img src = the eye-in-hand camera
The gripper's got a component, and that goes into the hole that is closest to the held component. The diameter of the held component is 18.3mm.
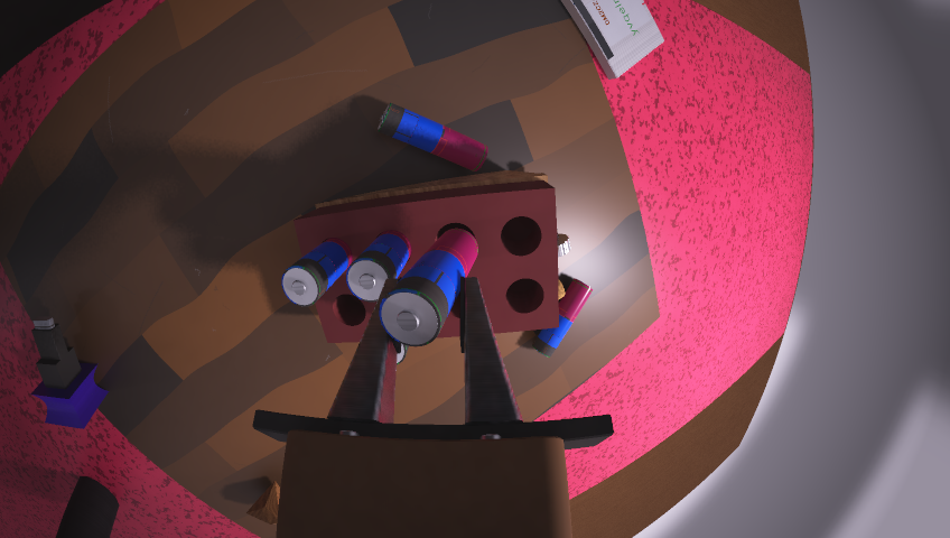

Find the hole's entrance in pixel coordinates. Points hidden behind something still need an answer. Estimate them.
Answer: (455, 242)
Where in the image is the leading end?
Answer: (457, 248)
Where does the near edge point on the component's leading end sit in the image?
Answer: (462, 228)
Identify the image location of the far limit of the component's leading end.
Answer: (453, 266)
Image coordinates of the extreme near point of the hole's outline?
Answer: (460, 223)
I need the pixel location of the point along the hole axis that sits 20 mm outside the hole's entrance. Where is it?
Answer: (451, 256)
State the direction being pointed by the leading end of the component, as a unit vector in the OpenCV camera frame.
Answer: [0.16, -0.36, 0.92]
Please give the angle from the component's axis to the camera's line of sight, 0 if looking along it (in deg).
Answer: 21°
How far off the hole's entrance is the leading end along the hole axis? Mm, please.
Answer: 9.5 mm
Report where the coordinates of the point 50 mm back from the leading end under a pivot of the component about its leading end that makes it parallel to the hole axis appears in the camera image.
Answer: (447, 296)
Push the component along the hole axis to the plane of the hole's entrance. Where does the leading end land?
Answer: (459, 242)
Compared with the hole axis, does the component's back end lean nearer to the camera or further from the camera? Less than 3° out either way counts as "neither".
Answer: neither
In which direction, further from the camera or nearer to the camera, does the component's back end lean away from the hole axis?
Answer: further
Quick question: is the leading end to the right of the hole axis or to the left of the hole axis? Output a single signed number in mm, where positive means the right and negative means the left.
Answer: 1.6
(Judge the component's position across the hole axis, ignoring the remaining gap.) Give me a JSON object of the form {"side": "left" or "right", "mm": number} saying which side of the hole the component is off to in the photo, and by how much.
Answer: {"side": "right", "mm": 1.6}
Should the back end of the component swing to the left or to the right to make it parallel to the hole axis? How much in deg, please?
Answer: right, 8°
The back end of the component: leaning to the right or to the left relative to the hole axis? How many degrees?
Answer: left, 8°
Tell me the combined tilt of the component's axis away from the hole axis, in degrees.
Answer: 8°
